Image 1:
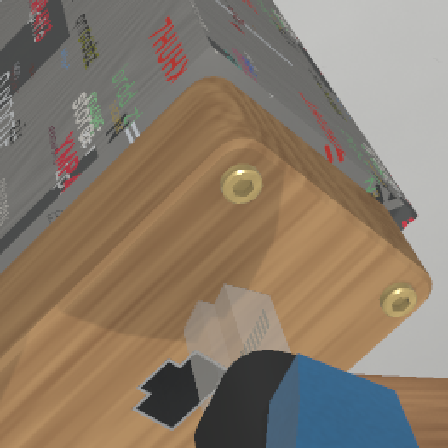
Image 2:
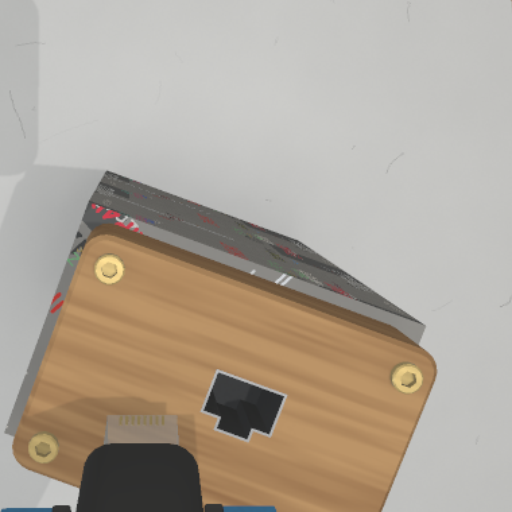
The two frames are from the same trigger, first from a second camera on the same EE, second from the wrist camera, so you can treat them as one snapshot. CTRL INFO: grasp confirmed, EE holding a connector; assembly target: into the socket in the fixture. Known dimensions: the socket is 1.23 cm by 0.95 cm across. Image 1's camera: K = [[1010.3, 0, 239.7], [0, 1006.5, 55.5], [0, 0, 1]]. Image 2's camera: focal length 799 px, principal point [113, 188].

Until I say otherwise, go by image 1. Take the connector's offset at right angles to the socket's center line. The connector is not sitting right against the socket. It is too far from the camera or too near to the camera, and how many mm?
Too near to the camera, by 16.0 mm.

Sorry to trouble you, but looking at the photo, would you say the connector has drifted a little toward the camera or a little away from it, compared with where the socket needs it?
toward

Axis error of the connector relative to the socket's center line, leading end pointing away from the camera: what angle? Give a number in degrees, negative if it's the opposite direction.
4

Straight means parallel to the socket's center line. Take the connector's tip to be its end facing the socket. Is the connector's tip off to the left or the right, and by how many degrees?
The right, 2°

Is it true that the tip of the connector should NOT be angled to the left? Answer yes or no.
no

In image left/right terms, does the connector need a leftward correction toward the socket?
Yes

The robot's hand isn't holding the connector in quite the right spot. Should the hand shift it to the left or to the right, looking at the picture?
It should shift it to the left.

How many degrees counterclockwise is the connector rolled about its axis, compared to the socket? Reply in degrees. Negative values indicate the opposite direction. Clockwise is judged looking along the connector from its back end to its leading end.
21
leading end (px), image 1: [228, 323]
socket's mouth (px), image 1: [183, 391]
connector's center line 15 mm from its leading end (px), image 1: [253, 405]
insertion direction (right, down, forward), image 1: [-0.25, -0.45, 0.86]
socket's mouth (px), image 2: [243, 403]
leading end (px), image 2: [142, 433]
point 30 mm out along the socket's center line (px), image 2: [274, 477]
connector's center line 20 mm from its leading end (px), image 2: [140, 494]
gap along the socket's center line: 0.0064 m
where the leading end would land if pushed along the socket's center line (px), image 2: [141, 419]
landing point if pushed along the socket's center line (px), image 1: [217, 291]
